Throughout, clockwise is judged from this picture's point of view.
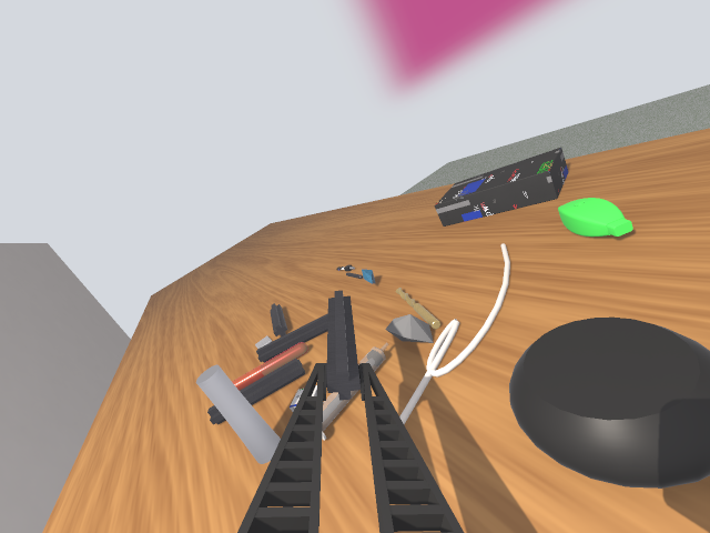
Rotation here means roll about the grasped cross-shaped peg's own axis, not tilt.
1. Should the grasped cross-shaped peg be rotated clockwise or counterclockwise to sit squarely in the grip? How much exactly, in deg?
clockwise, 8°
